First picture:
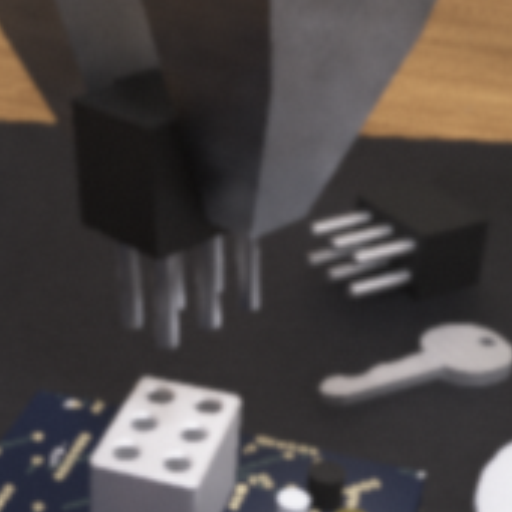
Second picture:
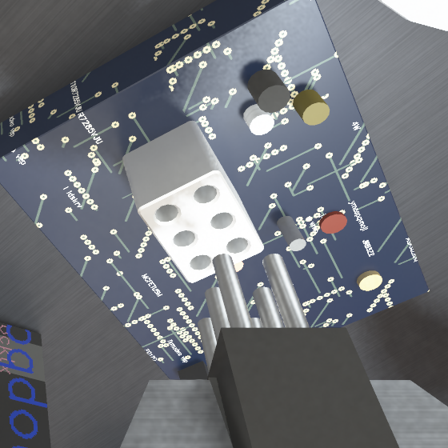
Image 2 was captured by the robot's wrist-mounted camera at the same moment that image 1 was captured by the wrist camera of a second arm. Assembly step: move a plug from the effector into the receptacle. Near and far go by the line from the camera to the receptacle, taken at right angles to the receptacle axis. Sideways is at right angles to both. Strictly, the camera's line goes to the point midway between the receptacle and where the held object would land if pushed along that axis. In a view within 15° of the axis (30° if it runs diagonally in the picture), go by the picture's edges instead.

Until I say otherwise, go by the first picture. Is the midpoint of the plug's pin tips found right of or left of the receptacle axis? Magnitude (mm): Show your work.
Tip at [190, 314], receptacle at [168, 427]
Gap along the axis ≈ 18.9 mm
Pushed straight in, it lands at [185, 419]
Its miss has a component of 17.2 px right
Scale that way ≈ 6.48 px/mm
Offset = 17.2 / 6.48 = 2.7 mm
Answer: Right, 2.7 mm
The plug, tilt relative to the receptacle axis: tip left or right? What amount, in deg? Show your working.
Tip at [190, 314]
20 mm back along its center line: [185, 190]
If it were straight, that would be at [196, 191]
The difference has a component of 11.5 px left
At about 7.08 px/mm, that's 11.5 / 7.08 = 1.6 mm
Its rear end leans asin(1.6 / 20) = 5° that way, so its tip points right
Answer: Right, 5°
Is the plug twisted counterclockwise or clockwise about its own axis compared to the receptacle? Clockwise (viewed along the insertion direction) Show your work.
Across its tip, its midline runs from [143, 335] to [235, 294]
Matched to the receptacle, that would run from [172, 344] to [208, 286]
So it's rolled about 32° clockwise
Answer: Clockwise
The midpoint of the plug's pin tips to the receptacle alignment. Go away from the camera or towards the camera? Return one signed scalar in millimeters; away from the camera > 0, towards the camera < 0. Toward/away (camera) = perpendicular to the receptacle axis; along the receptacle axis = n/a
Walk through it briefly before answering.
The first picture: tip at [190, 314], receptacle at [168, 427]
The second picture: tip at [238, 293], receptacle at [203, 231]
Let g be the gap along the axis, d the offset away from the first picture's camera, and s the offset to the right in the first picture
s ≈ 2.7 mm
In the first picture it looks 16.7 mm out along the axis: 0.82 g + 0.57 d = 16.7
In the second picture it looks 11.4 mm out along the axis: 0.72 g - 0.63 d - 0.28 s = 11.4
Solving: g = 18.8 mm, d = 2.2 mm
Answer: -2.2
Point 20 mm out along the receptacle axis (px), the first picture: [172, 314]
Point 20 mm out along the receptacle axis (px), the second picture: [235, 312]
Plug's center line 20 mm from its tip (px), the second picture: [271, 404]
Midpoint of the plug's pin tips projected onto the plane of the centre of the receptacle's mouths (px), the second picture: [206, 217]
